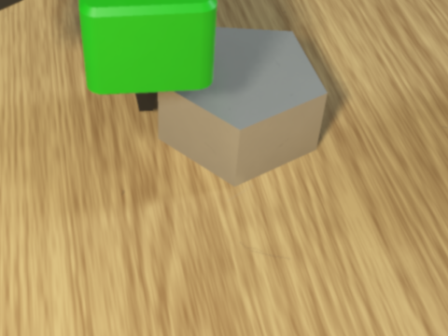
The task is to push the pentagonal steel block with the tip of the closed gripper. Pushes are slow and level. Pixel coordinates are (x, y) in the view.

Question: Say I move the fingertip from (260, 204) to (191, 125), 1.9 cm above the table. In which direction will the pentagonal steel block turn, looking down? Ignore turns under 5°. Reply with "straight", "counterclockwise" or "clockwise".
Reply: clockwise
